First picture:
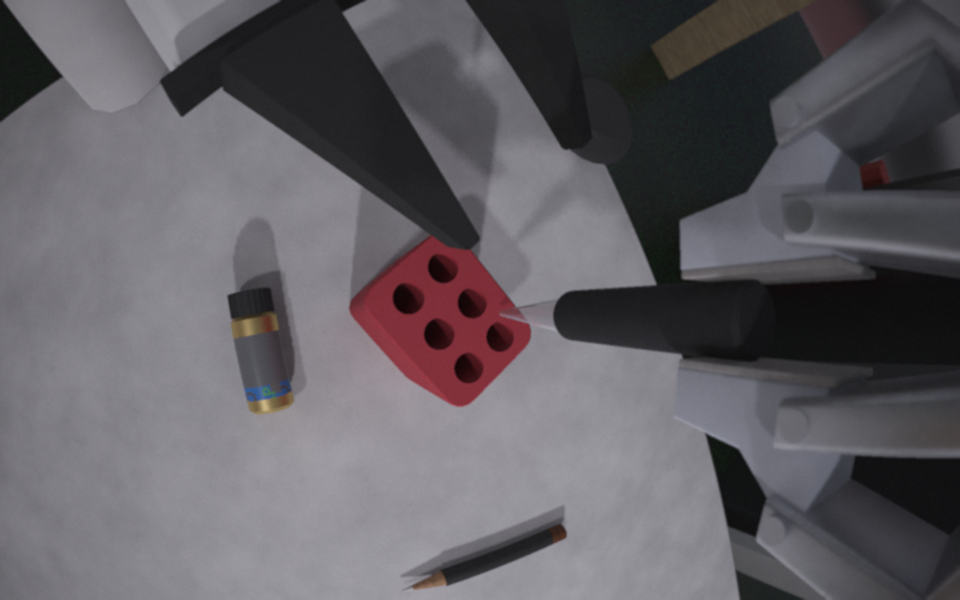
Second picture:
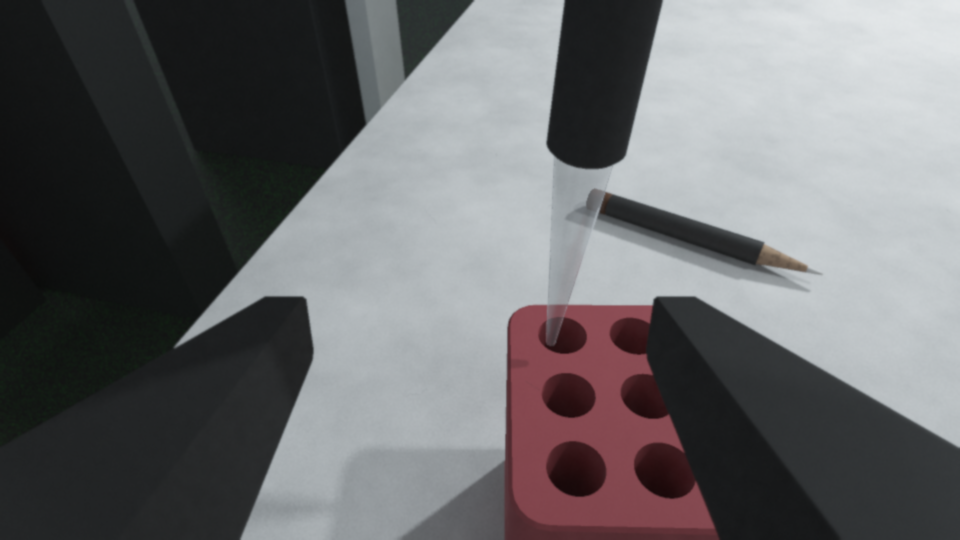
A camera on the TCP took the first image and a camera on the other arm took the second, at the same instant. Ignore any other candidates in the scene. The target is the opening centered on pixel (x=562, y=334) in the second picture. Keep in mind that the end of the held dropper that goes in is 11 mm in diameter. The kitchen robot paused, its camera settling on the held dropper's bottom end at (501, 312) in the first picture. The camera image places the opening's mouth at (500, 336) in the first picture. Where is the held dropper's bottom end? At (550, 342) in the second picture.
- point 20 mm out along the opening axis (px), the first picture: (523, 338)
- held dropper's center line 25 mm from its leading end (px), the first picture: (530, 313)
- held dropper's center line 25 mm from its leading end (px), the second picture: (564, 264)
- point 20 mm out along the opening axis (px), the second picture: (569, 278)
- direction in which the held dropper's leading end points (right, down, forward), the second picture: [-0.03, 0.74, 0.68]
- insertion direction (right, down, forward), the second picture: [0.02, 0.74, 0.67]
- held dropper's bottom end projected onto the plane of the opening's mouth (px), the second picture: (548, 363)
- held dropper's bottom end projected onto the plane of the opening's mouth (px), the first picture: (493, 313)

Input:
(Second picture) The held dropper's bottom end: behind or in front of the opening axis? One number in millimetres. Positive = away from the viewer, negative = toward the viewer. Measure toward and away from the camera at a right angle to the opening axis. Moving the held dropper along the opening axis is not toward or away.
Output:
-9.8

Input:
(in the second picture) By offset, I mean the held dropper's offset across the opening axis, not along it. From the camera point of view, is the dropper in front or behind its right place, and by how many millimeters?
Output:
In front, 9.8 mm

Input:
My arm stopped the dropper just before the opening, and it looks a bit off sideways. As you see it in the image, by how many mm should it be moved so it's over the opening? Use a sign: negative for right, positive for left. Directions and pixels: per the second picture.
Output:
-2.7 mm

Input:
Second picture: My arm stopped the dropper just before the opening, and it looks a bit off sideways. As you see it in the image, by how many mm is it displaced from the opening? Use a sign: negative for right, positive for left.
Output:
+2.7 mm

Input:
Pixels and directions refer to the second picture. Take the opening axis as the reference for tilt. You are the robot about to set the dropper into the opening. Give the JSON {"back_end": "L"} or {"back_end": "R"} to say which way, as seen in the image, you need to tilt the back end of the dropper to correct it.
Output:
{"back_end": "L"}

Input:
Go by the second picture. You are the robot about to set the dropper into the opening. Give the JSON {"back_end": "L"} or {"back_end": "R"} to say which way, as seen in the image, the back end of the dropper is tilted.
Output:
{"back_end": "R"}

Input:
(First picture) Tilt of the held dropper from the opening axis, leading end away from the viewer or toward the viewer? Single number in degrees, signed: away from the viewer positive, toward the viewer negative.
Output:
2

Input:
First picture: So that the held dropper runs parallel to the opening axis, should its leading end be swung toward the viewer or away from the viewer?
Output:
toward

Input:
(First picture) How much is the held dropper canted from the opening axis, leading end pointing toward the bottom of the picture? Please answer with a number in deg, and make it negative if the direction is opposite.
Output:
-2

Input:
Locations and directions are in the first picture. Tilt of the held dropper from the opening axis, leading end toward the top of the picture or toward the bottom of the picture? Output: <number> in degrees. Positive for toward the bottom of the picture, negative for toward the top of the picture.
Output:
-2
